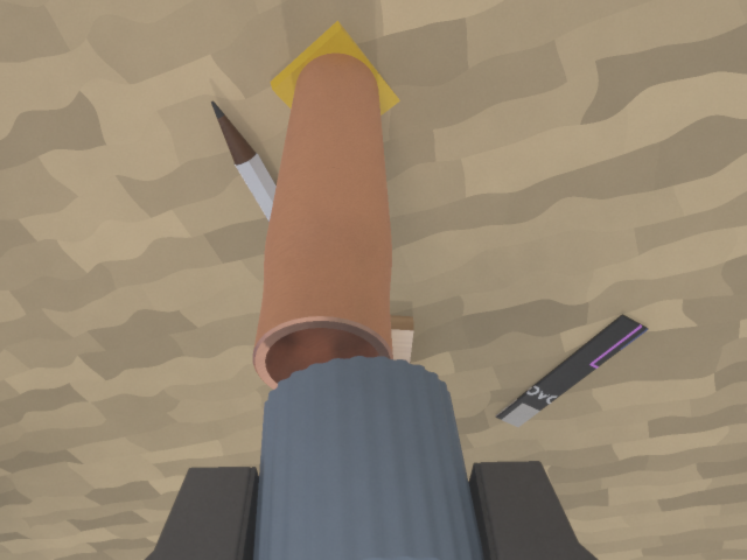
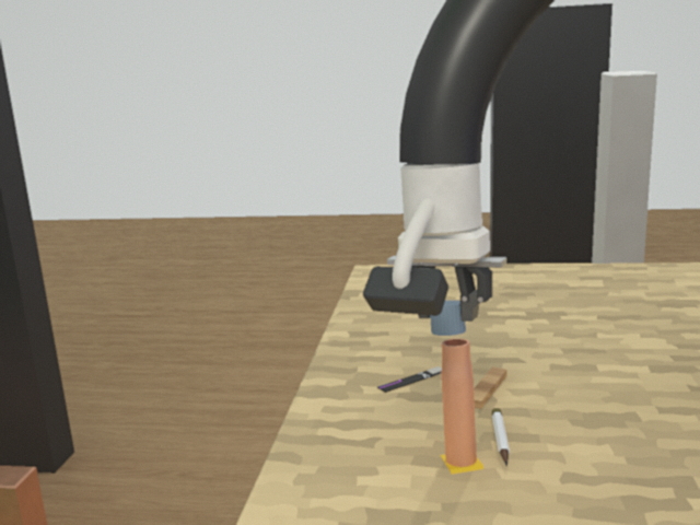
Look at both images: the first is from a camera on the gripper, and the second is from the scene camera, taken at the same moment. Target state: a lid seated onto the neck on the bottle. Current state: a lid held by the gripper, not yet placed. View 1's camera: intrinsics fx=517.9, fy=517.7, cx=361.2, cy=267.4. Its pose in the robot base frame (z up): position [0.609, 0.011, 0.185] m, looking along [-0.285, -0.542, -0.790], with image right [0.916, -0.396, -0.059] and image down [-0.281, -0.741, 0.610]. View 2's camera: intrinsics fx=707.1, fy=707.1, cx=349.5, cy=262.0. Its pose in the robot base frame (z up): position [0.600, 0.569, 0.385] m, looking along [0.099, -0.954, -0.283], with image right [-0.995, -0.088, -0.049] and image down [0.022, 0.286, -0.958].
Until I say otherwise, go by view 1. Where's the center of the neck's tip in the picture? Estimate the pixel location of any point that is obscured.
(323, 365)
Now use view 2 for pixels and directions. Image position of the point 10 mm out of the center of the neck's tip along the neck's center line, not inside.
(455, 332)
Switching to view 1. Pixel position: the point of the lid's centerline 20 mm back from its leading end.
(366, 530)
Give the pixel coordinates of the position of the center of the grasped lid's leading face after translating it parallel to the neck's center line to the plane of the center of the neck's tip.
(357, 364)
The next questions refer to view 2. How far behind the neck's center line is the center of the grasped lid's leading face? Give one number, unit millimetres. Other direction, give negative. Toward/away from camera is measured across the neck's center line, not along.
2.2
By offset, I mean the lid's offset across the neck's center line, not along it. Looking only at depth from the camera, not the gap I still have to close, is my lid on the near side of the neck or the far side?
It's on the far side.
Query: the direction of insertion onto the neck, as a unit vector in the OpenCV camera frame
[0.07, 0.98, 0.17]
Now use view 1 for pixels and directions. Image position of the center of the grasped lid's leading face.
(358, 408)
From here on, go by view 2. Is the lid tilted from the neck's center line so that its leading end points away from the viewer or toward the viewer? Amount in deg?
toward, 4°
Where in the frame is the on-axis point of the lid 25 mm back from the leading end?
(446, 306)
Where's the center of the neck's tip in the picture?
(455, 342)
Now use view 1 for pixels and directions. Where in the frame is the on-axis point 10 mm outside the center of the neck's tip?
(320, 412)
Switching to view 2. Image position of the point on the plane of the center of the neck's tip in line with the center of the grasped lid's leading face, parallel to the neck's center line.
(449, 341)
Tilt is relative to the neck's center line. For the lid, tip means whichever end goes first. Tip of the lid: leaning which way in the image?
Right
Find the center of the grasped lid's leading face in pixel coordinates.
(448, 332)
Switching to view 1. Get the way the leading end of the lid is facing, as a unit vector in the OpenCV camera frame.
[-0.07, -0.72, 0.69]
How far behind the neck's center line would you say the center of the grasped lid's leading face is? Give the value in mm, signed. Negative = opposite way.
-0.5
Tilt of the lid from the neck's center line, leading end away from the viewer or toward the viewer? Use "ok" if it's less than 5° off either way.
ok
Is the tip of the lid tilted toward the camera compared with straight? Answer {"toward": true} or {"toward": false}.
{"toward": true}
